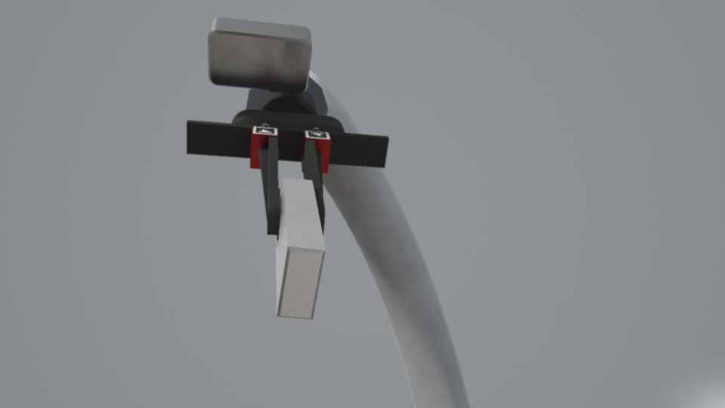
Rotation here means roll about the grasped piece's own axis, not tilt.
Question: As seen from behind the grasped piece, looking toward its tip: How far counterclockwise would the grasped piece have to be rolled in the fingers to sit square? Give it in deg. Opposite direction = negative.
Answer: -4
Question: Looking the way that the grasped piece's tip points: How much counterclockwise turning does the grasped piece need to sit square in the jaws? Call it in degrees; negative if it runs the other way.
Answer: -4
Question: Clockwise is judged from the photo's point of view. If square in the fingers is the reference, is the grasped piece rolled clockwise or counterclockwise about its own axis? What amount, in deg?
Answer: 4° clockwise
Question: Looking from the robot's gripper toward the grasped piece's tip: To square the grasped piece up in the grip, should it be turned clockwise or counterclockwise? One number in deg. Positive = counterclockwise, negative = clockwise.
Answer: -4
